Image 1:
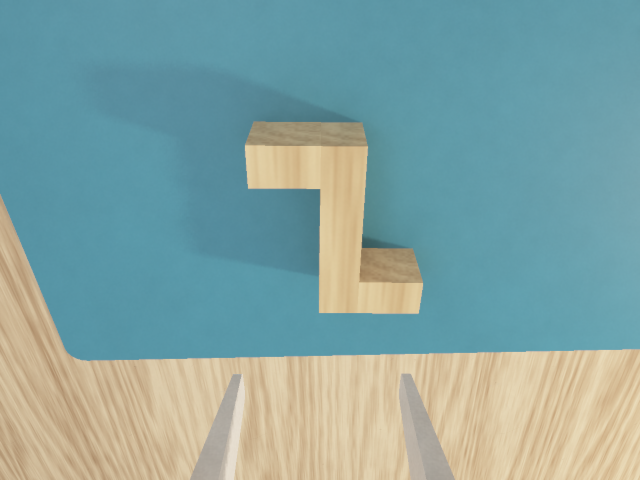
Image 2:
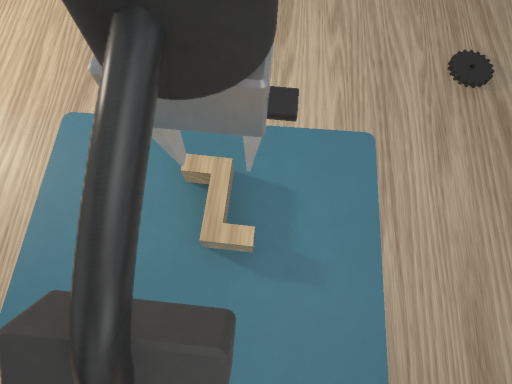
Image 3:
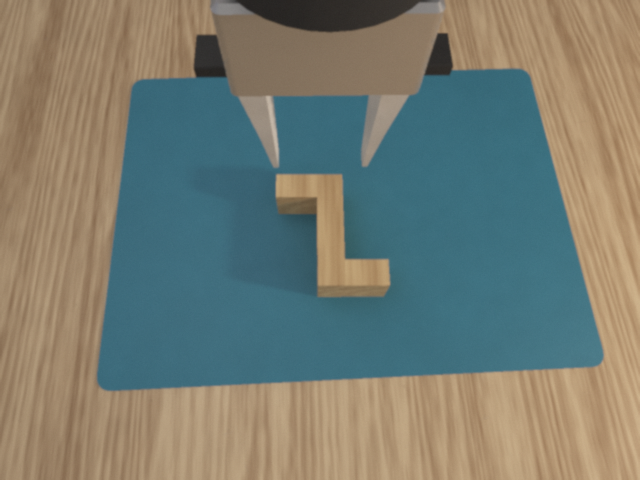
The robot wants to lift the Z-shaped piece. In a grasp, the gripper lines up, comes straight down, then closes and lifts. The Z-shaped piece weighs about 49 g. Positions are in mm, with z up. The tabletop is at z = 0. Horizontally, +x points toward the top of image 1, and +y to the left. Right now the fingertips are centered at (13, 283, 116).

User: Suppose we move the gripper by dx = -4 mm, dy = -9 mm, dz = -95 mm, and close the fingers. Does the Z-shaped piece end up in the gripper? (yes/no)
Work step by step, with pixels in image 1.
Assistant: Open fingertips: (292, 228) and (390, 228)
Their height above the table: 21 mm
Way in: clear.
The fingers overlap it by 9 mm from their tips.
Width at the pads: 18 mm
Once gripped, the pads press on it head-on.
Weight: about 49 g
Center of mass: (339, 221), 1 mm horizontally from the middle of where it's gripped
The pads can hold that.
Answer: yes
